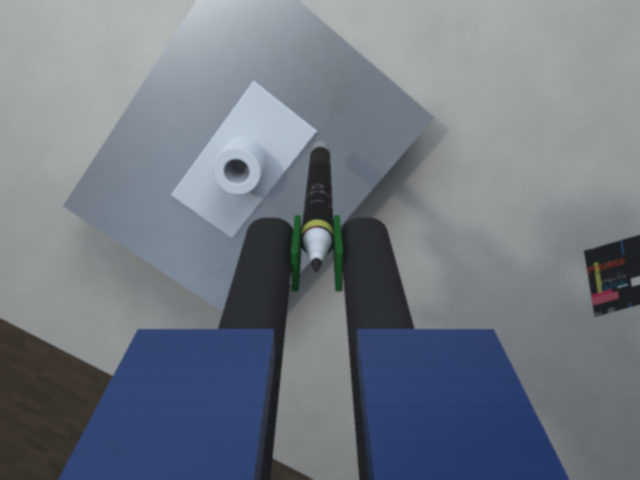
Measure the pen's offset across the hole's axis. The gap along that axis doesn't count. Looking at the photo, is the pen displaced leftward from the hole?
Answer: No

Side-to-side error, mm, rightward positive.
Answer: 42.0 mm

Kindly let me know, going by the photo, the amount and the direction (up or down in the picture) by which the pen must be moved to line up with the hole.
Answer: Down, 14.2 mm

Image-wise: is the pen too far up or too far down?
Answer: Too far up

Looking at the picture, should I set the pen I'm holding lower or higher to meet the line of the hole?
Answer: lower
